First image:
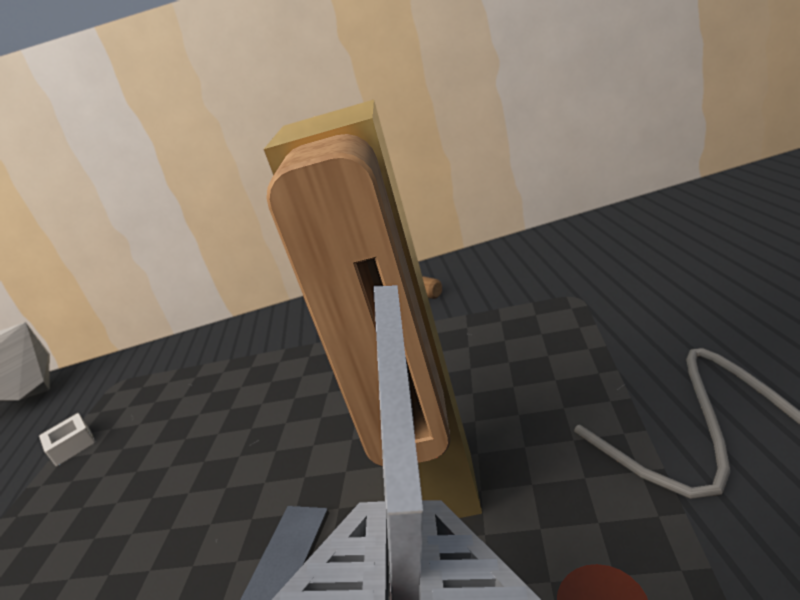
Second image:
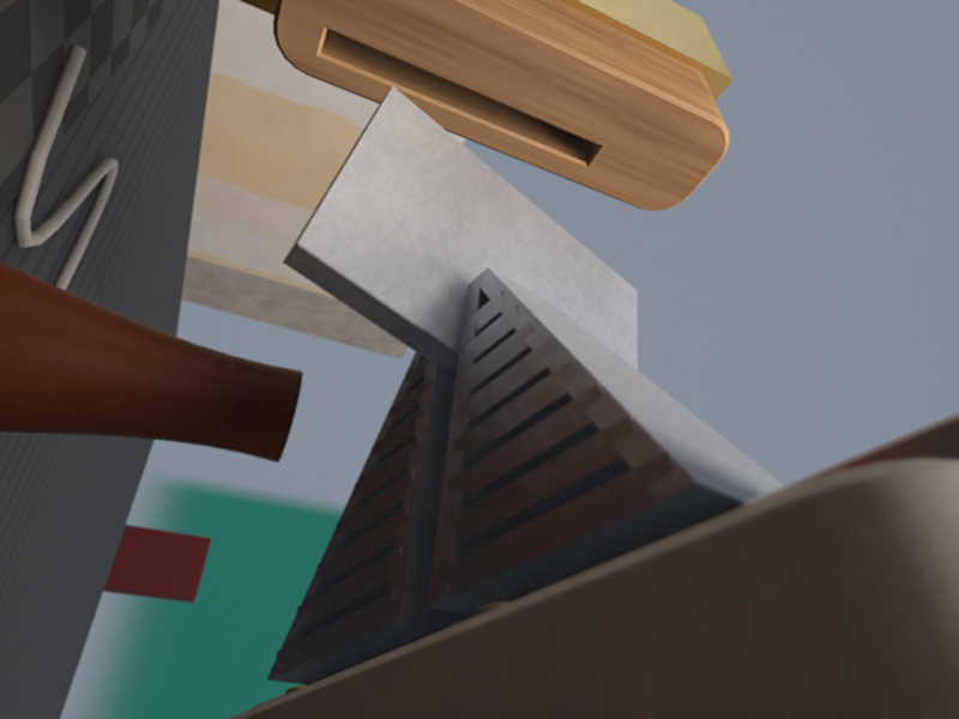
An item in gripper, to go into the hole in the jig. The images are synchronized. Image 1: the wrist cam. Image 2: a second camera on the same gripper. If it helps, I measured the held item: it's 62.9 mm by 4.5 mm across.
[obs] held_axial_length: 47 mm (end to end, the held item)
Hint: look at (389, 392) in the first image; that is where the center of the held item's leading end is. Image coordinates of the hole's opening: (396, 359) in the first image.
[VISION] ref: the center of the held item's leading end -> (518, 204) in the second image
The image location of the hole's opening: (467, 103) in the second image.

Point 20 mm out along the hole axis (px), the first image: (398, 404)
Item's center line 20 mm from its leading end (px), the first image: (394, 468)
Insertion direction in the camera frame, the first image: [-0.01, -0.47, 0.88]
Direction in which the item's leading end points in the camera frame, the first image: [-0.06, -0.63, 0.77]
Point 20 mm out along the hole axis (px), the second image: (468, 157)
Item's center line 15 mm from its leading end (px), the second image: (507, 250)
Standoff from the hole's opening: 28.4 mm
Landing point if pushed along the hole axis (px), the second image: (511, 123)
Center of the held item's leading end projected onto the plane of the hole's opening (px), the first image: (387, 328)
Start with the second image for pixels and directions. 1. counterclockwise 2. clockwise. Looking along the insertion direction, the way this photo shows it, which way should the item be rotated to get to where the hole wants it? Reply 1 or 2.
1
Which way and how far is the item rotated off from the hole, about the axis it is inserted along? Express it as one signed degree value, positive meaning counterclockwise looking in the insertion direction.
-14°
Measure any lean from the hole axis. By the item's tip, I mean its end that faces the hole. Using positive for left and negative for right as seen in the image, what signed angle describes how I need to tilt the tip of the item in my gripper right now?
10°
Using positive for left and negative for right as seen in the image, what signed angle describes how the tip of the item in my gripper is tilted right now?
-10°
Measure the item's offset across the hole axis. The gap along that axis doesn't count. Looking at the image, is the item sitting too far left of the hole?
No
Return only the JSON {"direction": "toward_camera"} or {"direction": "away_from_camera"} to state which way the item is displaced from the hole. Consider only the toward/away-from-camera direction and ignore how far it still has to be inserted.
{"direction": "away_from_camera"}
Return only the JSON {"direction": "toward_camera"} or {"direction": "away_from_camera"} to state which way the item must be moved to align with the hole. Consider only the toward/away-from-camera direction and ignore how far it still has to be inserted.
{"direction": "toward_camera"}
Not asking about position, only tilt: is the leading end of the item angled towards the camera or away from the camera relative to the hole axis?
Away
